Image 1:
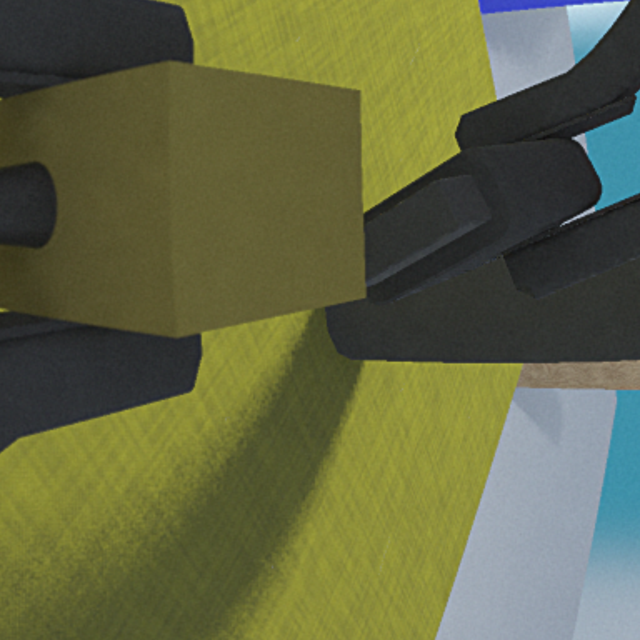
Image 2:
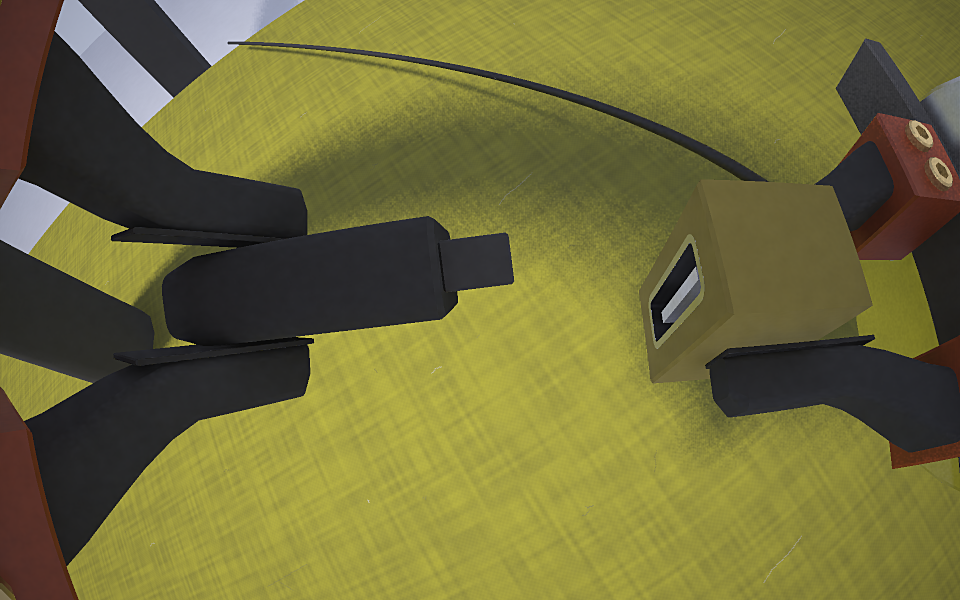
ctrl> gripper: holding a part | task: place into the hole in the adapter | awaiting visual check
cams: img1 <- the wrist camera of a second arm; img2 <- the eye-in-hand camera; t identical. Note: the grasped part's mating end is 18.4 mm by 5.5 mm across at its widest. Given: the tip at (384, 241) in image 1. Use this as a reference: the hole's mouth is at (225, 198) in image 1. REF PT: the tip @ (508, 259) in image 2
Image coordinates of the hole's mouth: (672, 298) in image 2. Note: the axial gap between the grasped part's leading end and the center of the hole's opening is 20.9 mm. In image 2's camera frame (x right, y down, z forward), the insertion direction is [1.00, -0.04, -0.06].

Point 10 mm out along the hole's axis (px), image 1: (299, 196)
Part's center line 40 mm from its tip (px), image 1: (531, 199)
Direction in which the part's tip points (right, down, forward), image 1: [-0.45, 0.12, -0.89]
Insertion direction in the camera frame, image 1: [-0.45, 0.03, -0.89]
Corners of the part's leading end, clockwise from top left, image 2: (508, 231), (514, 284), (507, 280), (503, 242)
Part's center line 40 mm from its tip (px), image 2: (220, 299)
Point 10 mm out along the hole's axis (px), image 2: (597, 301)
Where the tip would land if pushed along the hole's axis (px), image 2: (670, 254)
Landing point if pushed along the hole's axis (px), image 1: (247, 257)
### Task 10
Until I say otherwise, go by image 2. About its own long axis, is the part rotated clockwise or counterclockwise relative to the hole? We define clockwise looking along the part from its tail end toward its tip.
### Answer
Clockwise
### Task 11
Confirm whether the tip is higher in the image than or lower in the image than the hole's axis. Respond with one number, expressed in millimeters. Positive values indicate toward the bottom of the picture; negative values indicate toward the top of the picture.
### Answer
-6
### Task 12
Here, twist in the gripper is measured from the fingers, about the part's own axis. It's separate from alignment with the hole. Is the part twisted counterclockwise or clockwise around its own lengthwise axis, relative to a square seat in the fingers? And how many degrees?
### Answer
Clockwise, 2°
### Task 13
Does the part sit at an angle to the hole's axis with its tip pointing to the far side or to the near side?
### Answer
Far side
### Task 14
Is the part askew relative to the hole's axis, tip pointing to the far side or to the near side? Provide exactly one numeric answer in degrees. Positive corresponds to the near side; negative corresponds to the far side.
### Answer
-2
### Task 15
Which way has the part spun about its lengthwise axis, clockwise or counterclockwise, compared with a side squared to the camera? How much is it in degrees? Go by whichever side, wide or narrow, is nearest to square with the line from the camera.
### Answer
Counterclockwise, 1°
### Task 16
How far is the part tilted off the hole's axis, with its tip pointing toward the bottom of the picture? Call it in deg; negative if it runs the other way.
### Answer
-5
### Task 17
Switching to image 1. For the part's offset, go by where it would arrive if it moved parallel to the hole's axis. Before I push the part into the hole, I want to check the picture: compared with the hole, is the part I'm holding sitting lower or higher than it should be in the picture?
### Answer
lower
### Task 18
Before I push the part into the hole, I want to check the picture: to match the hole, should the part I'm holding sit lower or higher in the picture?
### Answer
higher
